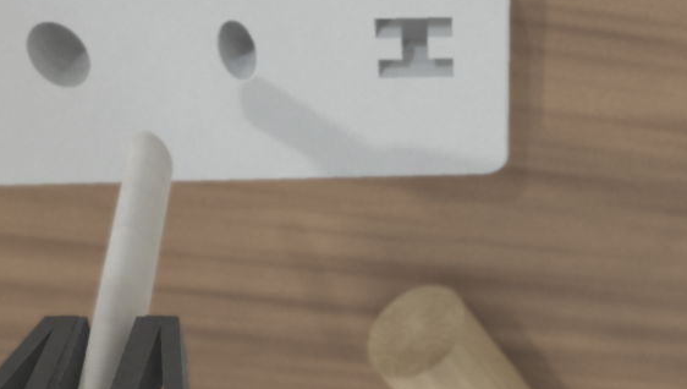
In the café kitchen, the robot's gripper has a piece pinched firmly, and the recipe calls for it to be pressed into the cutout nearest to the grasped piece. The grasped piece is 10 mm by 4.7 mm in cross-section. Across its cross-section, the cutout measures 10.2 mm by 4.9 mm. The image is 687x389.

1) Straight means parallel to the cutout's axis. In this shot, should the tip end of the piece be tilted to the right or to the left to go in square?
It should be tilted to the right.
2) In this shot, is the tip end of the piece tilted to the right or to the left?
It's tilted to the left.
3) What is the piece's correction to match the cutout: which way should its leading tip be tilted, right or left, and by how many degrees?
Right, 3 degrees
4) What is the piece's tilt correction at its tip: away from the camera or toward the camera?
The tip needs 4° away from the camera.
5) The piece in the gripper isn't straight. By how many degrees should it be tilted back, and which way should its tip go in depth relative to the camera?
4°, tip away from the camera
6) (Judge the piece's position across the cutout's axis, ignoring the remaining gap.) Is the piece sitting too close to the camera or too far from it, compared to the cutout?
Too far
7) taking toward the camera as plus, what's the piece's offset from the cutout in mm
-4 mm
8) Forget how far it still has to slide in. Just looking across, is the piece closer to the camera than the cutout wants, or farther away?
farther away
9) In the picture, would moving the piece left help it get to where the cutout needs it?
No
